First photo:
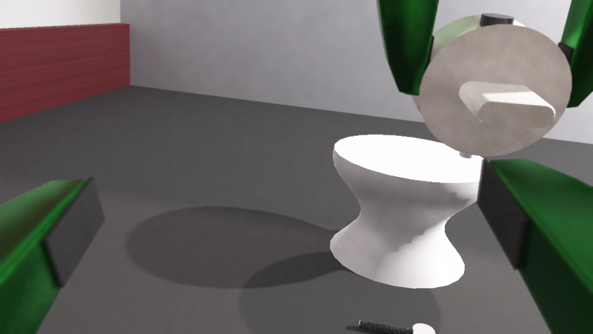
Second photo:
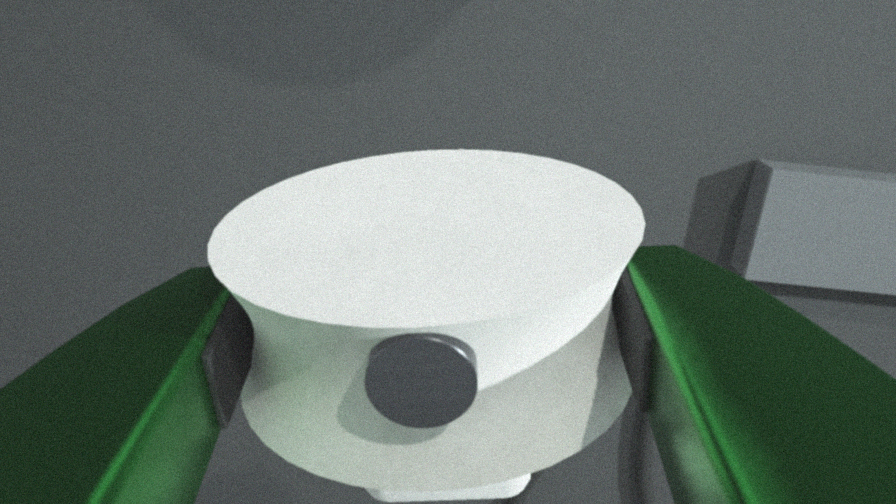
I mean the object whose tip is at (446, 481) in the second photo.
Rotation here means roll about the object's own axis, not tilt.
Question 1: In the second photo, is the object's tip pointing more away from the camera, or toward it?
Away
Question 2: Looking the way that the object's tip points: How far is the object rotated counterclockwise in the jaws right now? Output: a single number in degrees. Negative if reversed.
0
